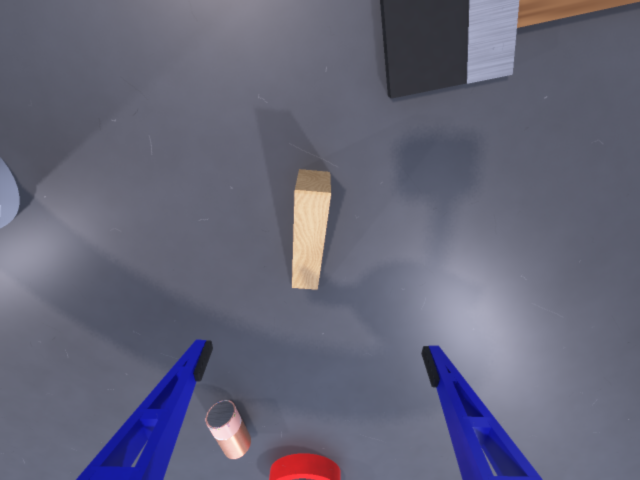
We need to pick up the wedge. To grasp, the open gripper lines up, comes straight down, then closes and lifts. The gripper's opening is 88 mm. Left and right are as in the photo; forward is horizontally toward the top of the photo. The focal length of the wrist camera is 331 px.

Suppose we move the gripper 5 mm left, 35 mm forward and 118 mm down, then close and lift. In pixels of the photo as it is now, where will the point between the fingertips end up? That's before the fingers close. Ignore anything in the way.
(312, 173)

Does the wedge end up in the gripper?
No
